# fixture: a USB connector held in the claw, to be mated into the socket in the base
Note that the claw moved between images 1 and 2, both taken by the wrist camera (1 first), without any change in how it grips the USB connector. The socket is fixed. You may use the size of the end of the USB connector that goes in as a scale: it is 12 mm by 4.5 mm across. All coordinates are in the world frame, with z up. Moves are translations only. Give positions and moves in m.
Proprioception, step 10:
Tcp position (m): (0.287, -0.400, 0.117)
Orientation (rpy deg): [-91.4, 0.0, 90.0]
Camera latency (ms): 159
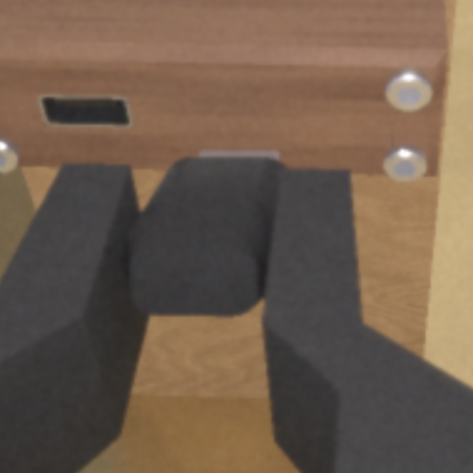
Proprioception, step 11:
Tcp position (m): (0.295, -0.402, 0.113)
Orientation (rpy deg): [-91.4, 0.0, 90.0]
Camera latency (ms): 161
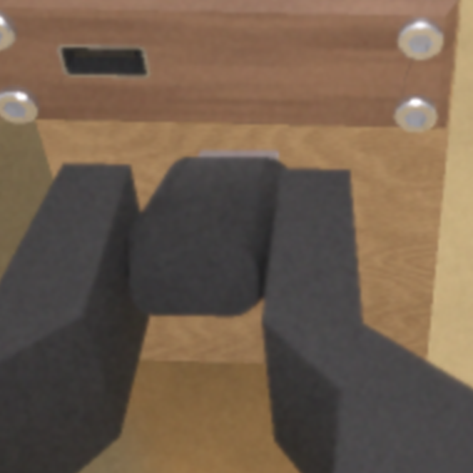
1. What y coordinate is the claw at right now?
-0.402

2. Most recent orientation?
[-91.4, 0.0, 90.0]
